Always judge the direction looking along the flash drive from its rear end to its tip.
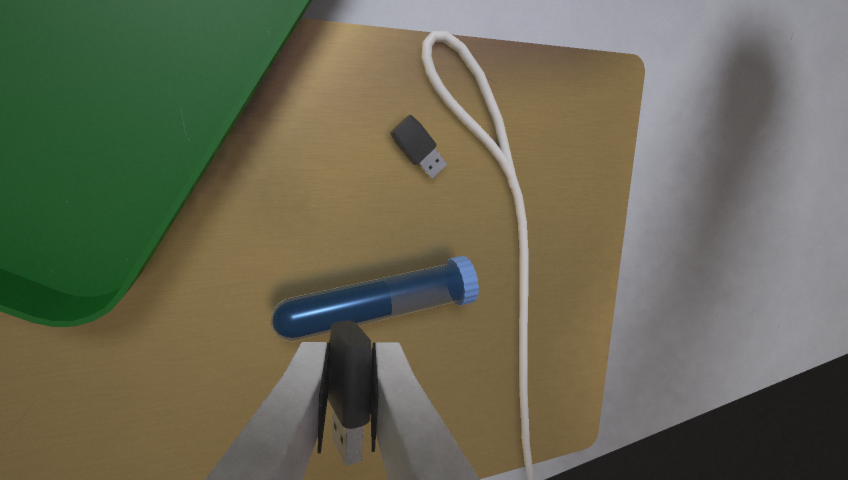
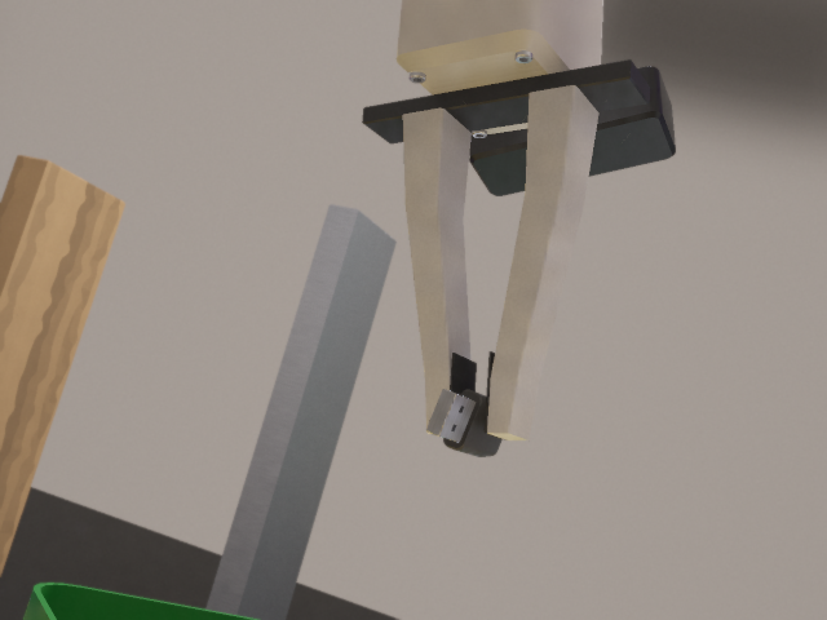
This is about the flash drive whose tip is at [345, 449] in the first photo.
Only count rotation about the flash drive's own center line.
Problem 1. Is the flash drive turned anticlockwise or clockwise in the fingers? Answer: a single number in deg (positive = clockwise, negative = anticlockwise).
-20.8
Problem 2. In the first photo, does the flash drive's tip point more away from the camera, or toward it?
away
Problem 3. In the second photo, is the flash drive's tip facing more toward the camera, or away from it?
toward
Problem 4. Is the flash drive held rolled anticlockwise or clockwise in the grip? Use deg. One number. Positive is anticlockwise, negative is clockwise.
20.8
